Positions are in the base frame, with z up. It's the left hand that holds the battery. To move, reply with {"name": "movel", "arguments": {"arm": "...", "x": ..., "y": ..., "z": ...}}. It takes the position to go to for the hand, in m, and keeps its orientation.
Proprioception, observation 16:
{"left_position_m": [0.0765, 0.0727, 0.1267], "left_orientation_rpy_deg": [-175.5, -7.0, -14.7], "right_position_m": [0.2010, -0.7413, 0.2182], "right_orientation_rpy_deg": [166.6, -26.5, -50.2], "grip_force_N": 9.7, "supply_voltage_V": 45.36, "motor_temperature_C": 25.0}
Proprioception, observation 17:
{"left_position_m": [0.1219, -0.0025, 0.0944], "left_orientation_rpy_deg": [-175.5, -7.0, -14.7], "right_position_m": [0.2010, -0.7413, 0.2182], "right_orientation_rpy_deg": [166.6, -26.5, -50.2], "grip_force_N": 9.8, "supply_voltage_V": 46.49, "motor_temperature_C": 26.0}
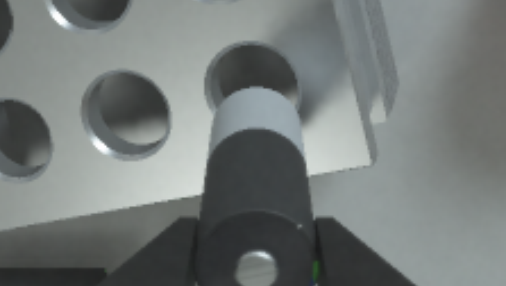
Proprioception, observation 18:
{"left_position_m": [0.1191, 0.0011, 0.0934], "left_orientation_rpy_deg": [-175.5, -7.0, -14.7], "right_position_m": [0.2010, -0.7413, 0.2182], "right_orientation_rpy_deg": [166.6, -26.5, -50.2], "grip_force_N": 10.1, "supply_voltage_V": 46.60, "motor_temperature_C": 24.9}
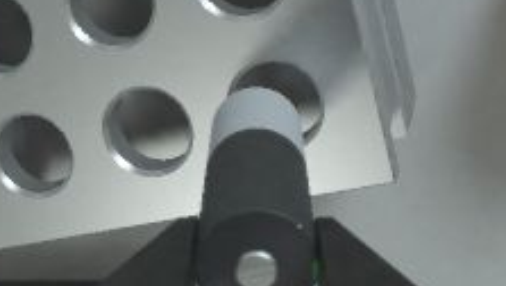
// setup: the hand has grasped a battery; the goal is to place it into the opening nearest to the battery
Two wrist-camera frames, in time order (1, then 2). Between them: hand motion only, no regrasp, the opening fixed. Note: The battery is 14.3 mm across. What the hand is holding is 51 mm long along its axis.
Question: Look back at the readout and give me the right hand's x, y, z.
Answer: [0.2010, -0.7413, 0.2182]
